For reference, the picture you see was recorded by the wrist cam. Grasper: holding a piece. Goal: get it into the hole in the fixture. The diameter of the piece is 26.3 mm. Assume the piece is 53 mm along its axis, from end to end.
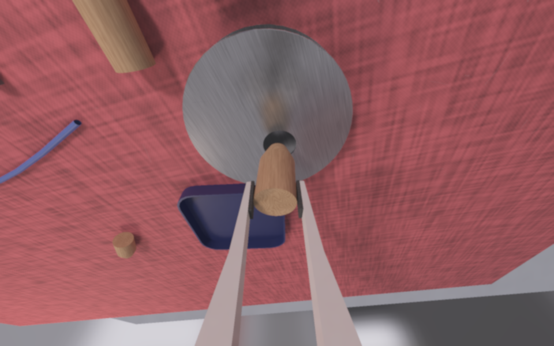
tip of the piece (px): (277, 151)
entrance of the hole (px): (279, 145)
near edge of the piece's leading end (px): (277, 143)
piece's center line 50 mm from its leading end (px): (275, 199)
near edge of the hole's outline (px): (279, 130)
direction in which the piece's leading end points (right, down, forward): [0.03, -0.68, 0.74]
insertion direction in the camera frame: [-0.02, -0.68, 0.73]
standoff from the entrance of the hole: 15.2 mm
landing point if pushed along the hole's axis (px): (277, 140)
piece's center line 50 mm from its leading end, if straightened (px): (279, 199)

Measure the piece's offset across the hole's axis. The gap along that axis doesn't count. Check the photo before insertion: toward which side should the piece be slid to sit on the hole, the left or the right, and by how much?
The right, 1.8 mm

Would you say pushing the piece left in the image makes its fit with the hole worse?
Yes

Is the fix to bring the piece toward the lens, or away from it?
Away from the lens, 4.6 mm.

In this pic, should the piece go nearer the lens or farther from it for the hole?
Farther

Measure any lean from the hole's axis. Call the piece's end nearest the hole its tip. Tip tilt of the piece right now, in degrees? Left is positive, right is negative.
-3°

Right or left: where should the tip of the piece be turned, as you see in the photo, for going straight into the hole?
left
